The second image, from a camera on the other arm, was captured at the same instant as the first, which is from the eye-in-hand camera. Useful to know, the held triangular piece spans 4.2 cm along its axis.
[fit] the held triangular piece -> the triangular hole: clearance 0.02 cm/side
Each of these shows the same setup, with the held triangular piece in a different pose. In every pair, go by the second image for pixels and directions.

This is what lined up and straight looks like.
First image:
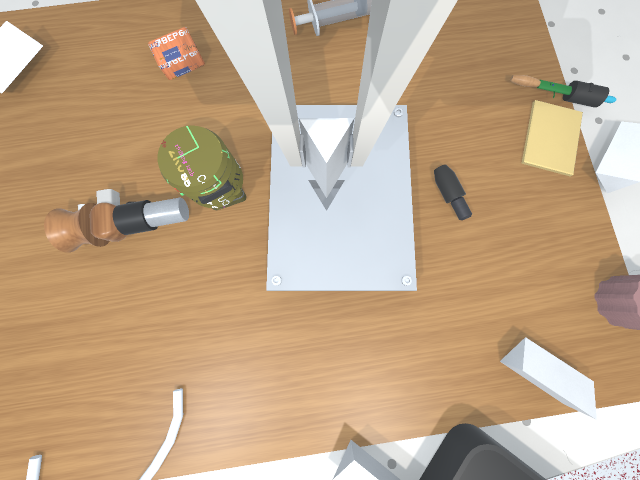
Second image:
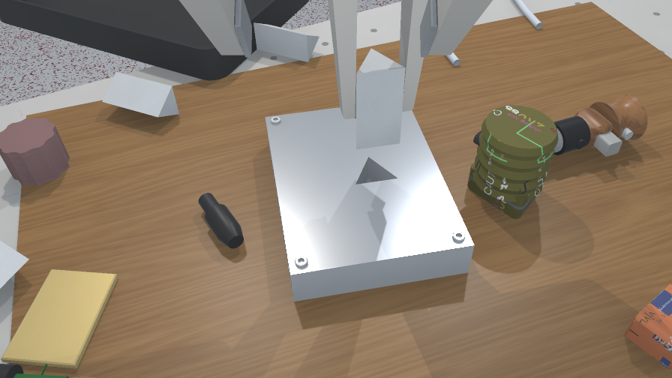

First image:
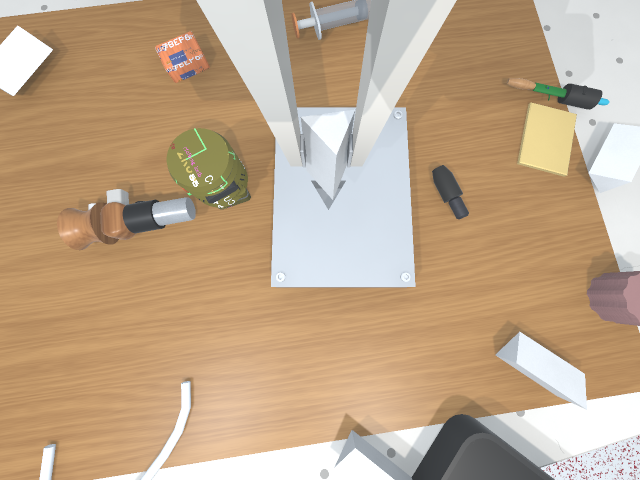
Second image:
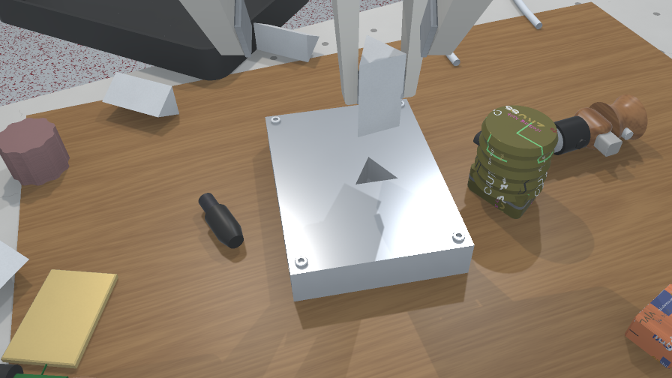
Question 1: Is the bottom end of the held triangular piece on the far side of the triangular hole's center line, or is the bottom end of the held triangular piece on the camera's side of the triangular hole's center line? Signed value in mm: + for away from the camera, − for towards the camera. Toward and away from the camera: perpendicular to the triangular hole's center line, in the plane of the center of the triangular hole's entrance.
3.6
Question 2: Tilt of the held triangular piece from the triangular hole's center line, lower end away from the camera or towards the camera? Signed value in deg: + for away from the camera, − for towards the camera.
6
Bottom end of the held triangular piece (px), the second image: x=373, y=123
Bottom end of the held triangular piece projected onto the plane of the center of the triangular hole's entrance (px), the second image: x=372, y=168
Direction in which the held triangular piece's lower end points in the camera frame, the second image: [0.01, 0.64, 0.77]
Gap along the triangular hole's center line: 29.0 mm
